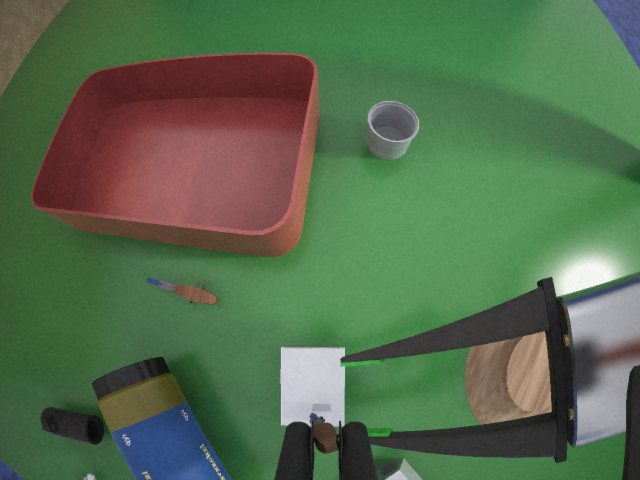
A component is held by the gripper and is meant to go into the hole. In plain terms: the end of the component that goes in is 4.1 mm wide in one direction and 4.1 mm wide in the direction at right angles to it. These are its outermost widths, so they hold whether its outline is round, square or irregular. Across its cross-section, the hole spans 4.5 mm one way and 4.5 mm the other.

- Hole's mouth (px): x=321, y=420
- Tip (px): x=312, y=415
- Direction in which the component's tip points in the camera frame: [-0.15, 0.30, 0.94]
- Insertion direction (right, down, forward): [0.02, 0.27, 0.96]
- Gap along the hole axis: 0.0047 m
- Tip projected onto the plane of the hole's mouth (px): x=313, y=413

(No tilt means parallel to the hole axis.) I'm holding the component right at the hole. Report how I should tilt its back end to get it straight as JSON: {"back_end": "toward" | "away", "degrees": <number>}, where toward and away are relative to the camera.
{"back_end": "away", "degrees": 3}

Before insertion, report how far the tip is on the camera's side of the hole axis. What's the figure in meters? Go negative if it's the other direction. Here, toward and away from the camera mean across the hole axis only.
0.0037

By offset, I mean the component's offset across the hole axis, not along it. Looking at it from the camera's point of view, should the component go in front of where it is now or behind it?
behind

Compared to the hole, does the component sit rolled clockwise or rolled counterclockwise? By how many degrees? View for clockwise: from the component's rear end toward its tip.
Can't tell exactly from this view: probably between 5 deg clockwise and 34 deg counterclockwise. I'd look again from closer, or from another side.

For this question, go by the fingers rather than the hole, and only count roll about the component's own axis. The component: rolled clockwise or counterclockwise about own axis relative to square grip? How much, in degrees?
Can't tell exactly from this view: probably between 8 deg counterclockwise and 47 deg counterclockwise. I'd look again from closer, or from another side.

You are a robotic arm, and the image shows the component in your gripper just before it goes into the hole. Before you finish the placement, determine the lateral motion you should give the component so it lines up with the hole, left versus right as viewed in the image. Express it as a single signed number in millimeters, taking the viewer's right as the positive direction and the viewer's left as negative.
+5.3 mm

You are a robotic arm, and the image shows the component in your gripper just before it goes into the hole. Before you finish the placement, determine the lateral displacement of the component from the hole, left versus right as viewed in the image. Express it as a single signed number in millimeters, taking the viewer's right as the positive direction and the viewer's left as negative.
-5.3 mm

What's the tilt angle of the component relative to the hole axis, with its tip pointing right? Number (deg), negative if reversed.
-9
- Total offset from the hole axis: 0.0065 m
